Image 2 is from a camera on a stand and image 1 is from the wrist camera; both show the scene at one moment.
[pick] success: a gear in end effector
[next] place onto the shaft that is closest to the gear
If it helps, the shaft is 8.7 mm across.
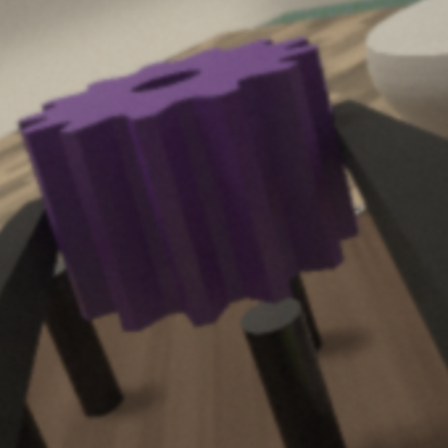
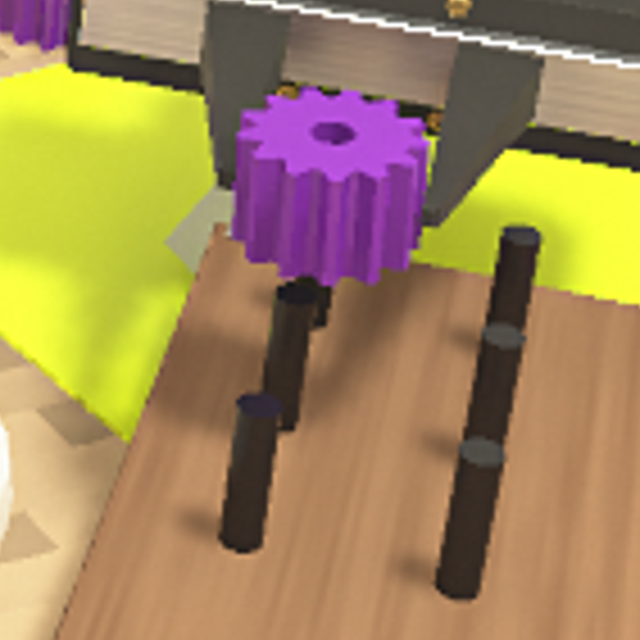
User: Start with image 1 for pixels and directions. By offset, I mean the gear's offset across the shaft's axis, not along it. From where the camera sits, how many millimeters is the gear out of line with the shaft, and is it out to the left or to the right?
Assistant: 4 mm, to the left
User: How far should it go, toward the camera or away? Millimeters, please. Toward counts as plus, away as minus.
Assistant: -3 mm
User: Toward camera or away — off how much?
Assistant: 3 mm toward the camera.
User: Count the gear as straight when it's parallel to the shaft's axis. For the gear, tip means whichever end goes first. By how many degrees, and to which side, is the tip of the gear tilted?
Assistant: 4° to the left
